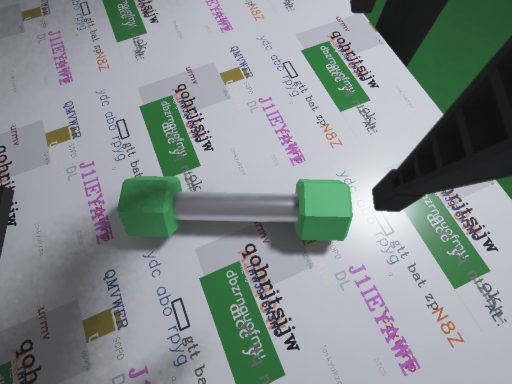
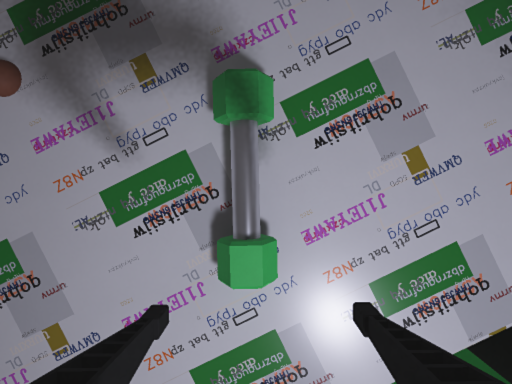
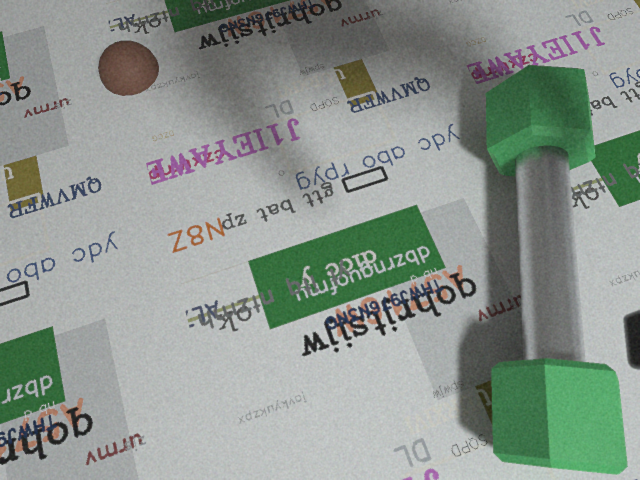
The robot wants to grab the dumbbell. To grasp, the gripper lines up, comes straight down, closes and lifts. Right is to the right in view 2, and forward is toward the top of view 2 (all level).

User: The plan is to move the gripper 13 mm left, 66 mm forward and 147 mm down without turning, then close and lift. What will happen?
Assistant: It's held firmly, and lifts cleanly.

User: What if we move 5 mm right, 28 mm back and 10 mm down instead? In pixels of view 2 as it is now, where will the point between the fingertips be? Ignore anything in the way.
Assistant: (270, 359)

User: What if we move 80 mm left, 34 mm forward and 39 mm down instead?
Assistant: (126, 230)

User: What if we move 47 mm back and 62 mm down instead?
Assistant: (260, 346)

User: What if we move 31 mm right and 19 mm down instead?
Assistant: (317, 299)

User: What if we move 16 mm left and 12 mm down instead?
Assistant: (230, 303)

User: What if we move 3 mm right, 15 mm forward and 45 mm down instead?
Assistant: (264, 260)

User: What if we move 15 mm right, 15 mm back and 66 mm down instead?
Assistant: (282, 296)
